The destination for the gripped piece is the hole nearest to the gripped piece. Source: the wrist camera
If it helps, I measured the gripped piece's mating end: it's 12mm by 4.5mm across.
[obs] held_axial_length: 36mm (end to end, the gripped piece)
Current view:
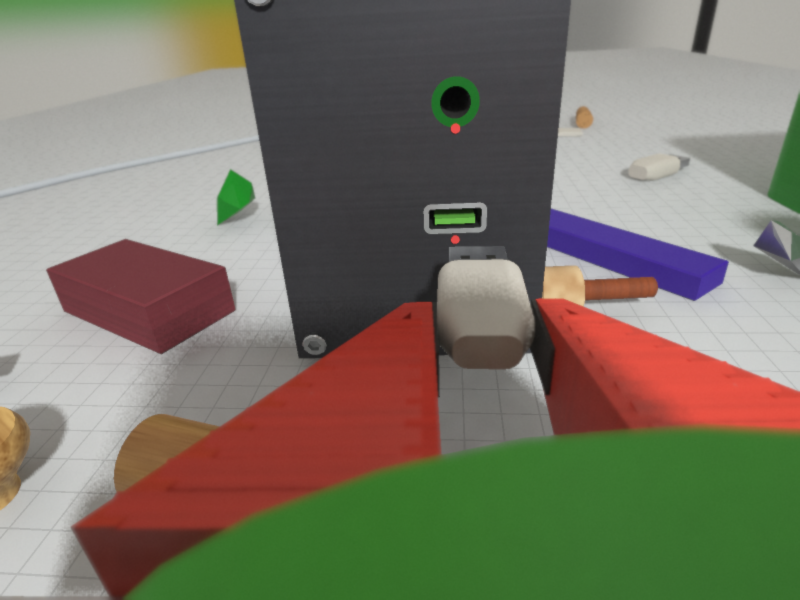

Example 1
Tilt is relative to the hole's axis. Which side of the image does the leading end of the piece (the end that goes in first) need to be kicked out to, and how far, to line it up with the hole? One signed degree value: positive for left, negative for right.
3°
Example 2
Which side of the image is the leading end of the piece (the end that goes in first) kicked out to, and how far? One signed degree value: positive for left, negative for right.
-3°
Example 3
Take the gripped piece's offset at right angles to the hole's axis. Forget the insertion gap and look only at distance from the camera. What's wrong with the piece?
Too far from the camera.
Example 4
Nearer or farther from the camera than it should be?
farther
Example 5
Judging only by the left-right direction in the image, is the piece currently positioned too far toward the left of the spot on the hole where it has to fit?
No
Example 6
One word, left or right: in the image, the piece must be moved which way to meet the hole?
left
